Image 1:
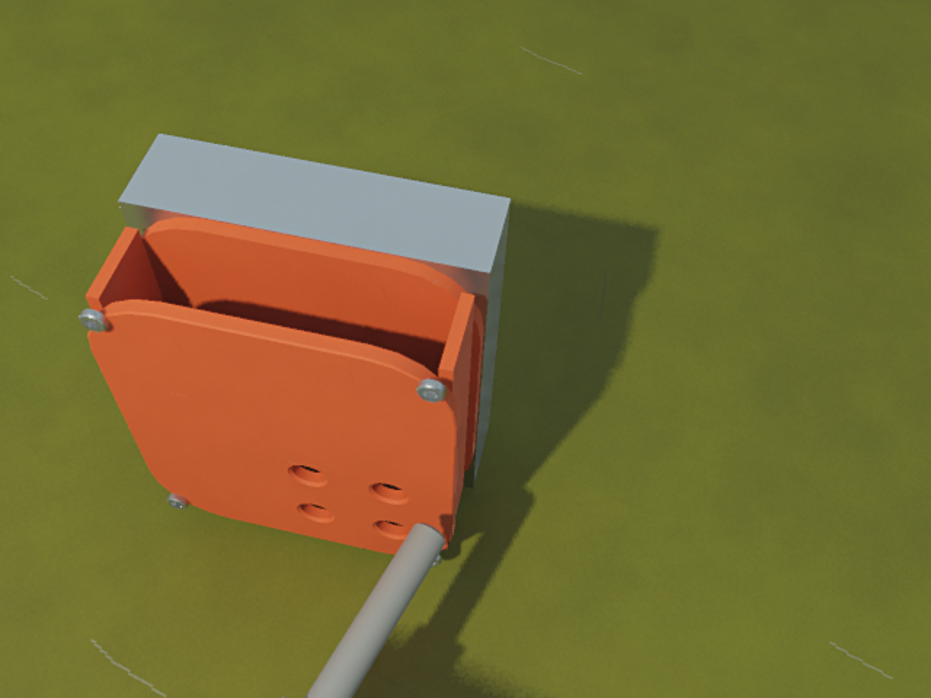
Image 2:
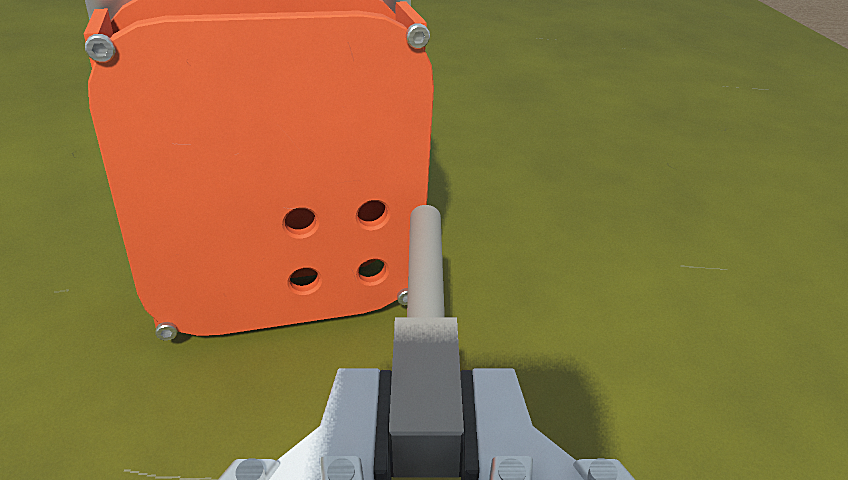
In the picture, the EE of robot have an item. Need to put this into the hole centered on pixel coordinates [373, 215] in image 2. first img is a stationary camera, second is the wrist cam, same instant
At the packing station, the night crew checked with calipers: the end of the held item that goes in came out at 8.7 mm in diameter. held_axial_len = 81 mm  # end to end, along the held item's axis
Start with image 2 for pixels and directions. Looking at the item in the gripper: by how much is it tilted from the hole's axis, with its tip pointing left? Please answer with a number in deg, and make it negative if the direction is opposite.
-15
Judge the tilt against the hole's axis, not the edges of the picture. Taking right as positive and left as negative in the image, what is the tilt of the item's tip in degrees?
15°
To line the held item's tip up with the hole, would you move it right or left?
left
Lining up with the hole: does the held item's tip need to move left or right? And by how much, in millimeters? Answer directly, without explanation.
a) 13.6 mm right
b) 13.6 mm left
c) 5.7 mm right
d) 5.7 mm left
b
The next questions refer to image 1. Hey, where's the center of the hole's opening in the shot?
(388, 493)
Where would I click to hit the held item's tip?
(431, 531)
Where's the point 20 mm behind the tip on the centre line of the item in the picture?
(387, 602)
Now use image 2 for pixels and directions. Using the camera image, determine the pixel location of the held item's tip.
(425, 215)
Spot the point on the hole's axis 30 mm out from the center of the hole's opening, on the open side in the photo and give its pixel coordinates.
(398, 276)
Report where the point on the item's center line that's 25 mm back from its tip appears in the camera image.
(425, 269)
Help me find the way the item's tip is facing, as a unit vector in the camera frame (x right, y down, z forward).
[0.00, -0.58, 0.82]
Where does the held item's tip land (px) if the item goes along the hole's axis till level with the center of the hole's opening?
(416, 200)
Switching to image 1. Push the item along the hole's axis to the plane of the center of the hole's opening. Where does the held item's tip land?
(440, 498)
